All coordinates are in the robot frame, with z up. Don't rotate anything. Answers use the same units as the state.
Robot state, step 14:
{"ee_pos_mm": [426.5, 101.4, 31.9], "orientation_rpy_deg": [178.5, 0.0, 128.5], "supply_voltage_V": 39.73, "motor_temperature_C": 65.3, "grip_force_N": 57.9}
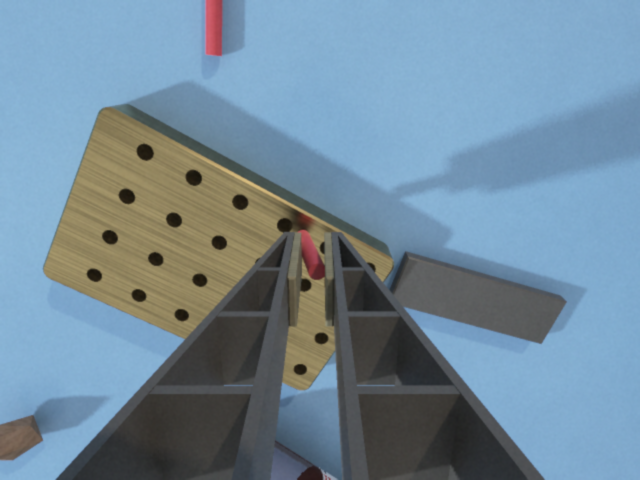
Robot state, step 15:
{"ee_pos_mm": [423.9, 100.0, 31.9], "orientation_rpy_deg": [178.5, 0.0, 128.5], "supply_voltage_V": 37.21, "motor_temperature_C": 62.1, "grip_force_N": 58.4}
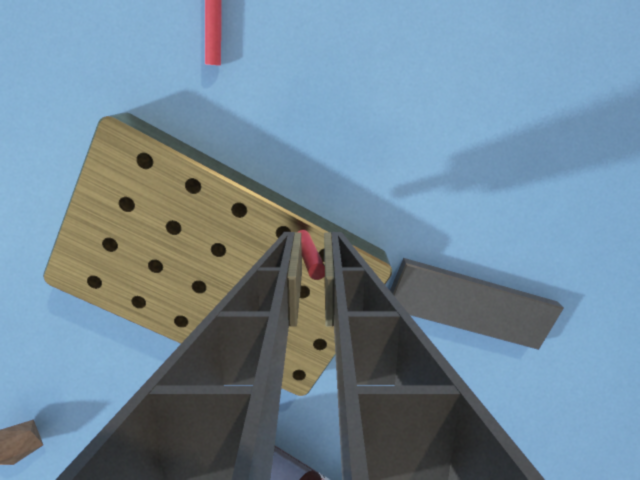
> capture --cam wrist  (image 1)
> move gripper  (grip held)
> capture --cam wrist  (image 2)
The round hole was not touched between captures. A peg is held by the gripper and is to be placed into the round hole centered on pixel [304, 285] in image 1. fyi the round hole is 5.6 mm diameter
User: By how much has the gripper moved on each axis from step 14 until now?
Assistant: [-2.6, -1.4, 0.0]

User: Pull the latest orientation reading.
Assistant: [178.5, 0.0, 128.5]

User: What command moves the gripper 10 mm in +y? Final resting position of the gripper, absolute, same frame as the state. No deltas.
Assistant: [423.9, 110.0, 31.9]
